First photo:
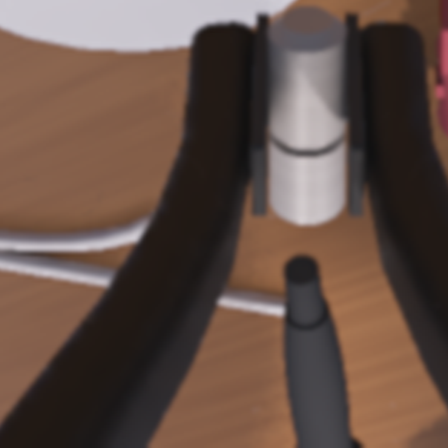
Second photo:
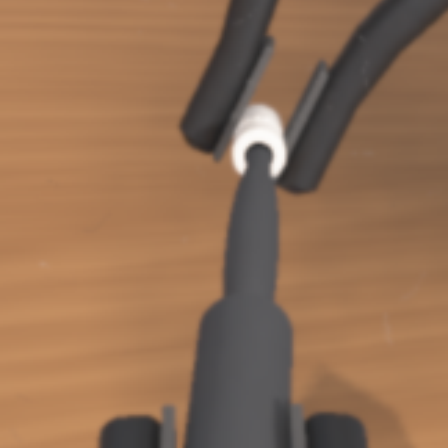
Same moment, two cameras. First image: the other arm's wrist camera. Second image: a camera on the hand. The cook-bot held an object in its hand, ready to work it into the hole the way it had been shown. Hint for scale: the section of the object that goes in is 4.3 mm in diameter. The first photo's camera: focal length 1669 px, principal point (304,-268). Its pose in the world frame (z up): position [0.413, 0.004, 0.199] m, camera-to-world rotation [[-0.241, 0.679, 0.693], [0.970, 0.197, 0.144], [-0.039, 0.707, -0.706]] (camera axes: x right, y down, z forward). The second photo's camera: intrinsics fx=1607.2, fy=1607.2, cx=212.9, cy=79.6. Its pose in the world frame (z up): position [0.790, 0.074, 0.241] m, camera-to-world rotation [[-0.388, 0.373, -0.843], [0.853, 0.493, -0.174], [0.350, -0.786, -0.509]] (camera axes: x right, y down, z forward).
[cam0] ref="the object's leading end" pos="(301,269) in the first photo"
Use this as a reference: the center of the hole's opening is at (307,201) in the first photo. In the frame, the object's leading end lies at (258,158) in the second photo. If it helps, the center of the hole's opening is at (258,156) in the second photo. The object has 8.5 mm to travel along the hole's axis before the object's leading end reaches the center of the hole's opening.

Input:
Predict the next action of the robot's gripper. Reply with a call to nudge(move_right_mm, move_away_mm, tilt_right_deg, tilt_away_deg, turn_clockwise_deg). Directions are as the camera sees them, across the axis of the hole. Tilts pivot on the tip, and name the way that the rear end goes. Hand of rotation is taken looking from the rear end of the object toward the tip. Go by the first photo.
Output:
nudge(0.7, 1.3, -4, -16, 0)
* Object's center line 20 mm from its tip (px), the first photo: (313,364)
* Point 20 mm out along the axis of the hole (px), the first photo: (307,339)
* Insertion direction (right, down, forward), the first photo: [0.00, -0.92, -0.40]
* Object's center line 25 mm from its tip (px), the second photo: (252,243)
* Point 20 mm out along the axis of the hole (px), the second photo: (260,185)
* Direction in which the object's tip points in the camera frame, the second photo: [0.06, -0.43, 0.90]
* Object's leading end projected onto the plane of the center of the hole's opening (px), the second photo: (258,147)
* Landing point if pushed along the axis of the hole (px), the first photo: (301,209)
